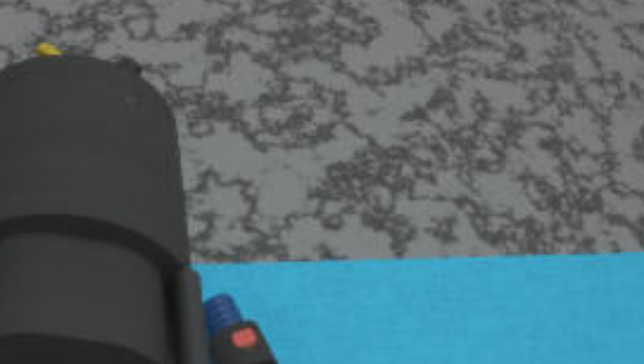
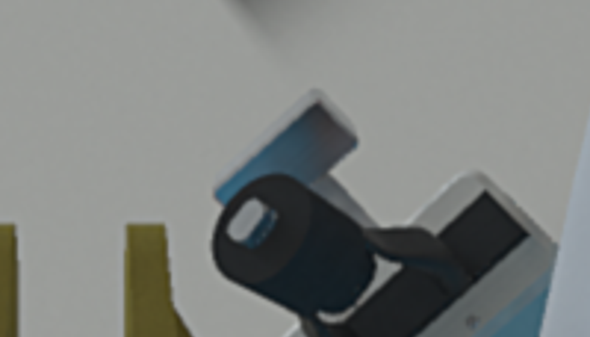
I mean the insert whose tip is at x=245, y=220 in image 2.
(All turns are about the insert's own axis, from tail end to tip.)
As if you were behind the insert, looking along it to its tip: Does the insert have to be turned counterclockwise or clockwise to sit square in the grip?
Counterclockwise

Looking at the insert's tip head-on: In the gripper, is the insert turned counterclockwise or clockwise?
Counterclockwise

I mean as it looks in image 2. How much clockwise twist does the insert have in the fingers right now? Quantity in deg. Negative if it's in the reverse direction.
-9.5
